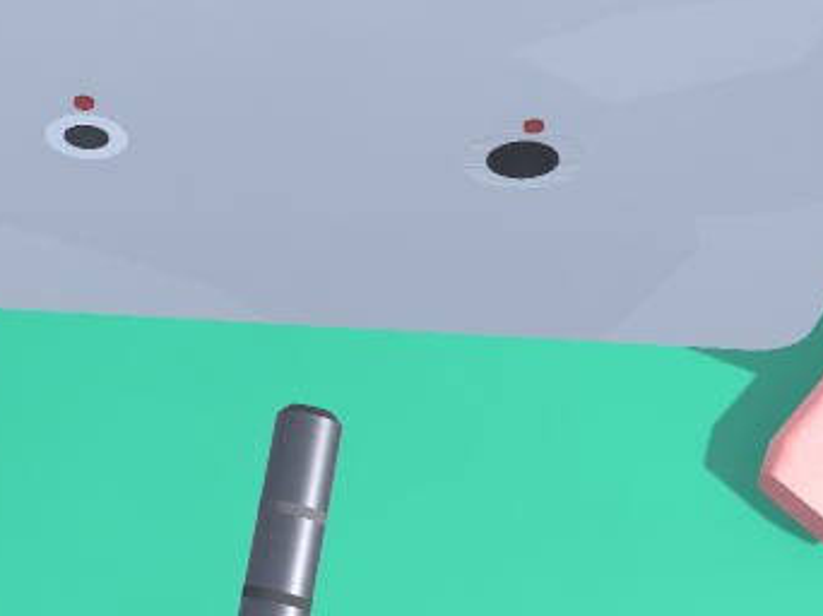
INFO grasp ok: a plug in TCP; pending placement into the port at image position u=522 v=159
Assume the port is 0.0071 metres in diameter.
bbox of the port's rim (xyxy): [485, 140, 559, 178]
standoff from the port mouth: 21.6 mm
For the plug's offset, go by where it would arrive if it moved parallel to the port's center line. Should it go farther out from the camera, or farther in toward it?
Farther in toward the camera, 9.0 mm.
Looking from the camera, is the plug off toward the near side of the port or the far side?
Far side
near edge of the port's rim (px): (523,140)
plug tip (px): (311,410)
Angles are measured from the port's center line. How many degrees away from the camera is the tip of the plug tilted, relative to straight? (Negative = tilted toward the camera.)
-11°
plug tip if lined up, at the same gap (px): (540,369)
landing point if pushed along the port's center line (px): (313,209)
